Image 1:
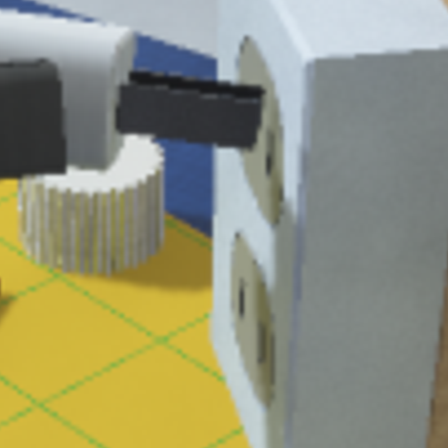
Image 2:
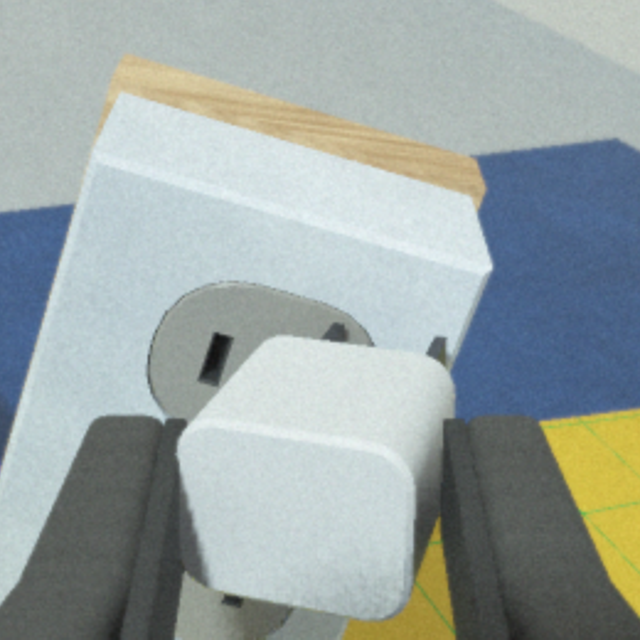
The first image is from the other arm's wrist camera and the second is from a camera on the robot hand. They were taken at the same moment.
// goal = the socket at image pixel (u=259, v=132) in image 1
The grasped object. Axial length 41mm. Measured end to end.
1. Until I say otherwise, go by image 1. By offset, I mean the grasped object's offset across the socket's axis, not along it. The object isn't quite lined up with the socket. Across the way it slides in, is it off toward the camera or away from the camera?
toward

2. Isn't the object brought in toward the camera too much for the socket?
Yes

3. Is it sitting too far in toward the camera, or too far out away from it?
Too far in toward the camera

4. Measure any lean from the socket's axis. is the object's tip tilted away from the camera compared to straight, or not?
no

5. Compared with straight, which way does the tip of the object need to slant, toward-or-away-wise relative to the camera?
Away from the camera

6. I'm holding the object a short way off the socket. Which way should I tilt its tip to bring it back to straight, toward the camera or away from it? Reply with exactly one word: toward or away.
away

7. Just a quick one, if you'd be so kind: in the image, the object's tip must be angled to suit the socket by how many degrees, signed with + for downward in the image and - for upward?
-12°

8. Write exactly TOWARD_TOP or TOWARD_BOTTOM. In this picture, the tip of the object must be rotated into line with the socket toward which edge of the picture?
TOWARD_TOP

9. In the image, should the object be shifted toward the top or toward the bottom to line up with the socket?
Toward the bottom

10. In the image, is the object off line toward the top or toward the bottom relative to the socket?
Toward the top

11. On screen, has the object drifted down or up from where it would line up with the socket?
Up
